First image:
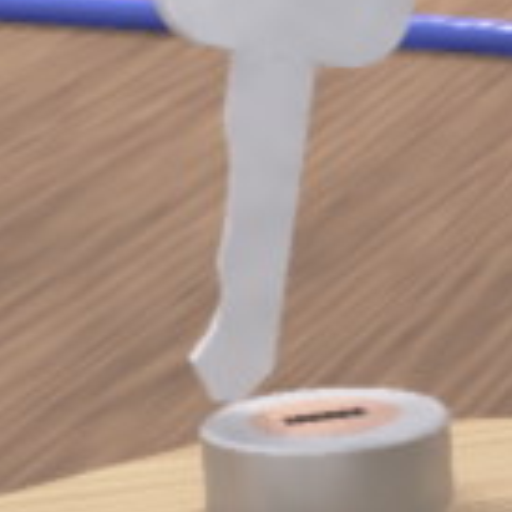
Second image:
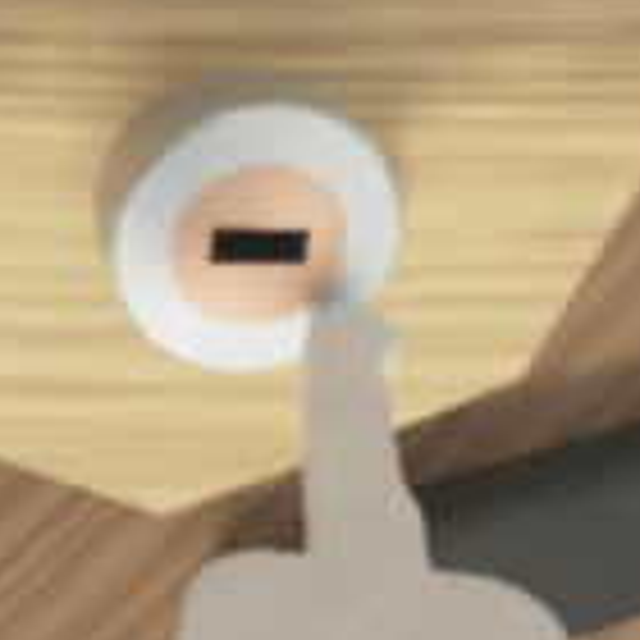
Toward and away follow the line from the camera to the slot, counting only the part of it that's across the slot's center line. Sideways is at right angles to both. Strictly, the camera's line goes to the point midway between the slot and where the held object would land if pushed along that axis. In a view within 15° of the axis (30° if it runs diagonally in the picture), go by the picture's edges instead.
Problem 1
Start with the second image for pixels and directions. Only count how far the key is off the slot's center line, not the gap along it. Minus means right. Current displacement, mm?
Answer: -3 mm
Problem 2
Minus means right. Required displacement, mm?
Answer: 3 mm
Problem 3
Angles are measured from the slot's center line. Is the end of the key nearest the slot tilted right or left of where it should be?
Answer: right
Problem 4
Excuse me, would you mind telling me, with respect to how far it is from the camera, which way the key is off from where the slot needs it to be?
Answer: Too far from the camera
